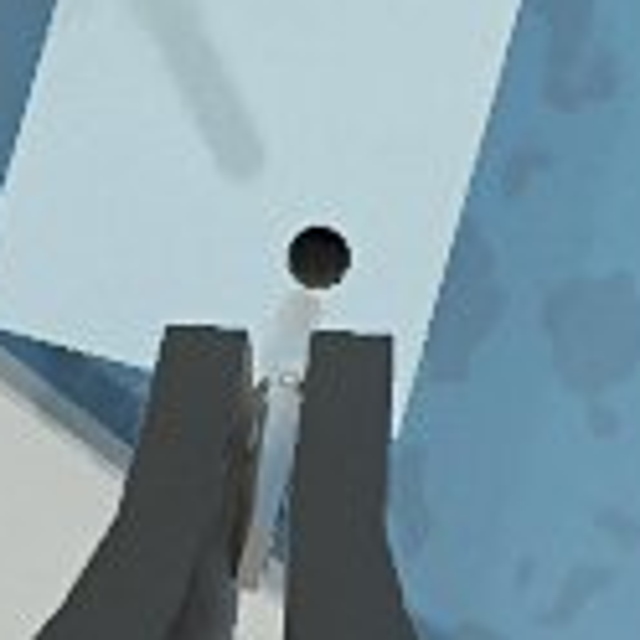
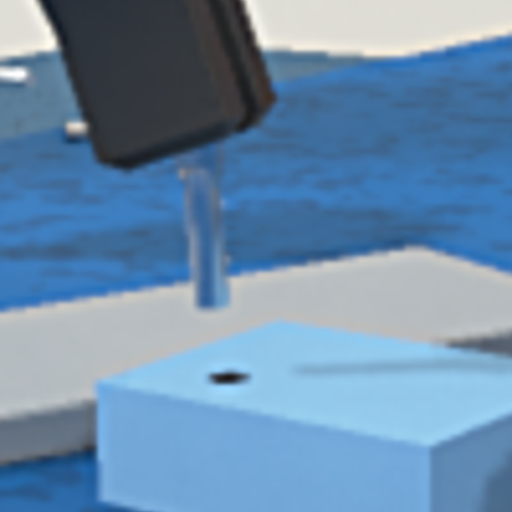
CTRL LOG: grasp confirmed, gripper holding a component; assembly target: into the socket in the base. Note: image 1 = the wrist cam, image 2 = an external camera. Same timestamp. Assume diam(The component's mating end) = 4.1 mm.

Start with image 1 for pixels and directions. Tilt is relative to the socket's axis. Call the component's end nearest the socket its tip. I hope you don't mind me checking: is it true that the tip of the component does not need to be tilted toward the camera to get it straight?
Yes
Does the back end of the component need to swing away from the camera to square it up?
No
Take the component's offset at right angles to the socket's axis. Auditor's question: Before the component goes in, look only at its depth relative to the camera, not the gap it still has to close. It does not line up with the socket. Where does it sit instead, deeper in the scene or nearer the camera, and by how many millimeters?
Deeper in the scene, 2 mm
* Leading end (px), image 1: (296, 315)
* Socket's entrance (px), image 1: (318, 257)
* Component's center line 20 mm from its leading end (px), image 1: (276, 428)
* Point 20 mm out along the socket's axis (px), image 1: (301, 334)
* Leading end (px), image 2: (212, 306)
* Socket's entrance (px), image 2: (228, 377)
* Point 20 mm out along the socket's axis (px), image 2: (223, 208)
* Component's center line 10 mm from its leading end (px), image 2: (205, 221)
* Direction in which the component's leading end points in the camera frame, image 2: [0.13, 0.97, 0.22]
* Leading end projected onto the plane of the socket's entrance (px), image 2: (214, 373)
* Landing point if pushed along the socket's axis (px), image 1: (303, 285)
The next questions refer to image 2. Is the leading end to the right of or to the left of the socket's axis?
Left
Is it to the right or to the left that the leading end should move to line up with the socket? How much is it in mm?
2 mm right
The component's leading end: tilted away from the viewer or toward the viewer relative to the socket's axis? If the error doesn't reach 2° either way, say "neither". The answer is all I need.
neither
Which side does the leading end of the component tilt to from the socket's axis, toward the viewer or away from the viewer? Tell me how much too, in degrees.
1° toward
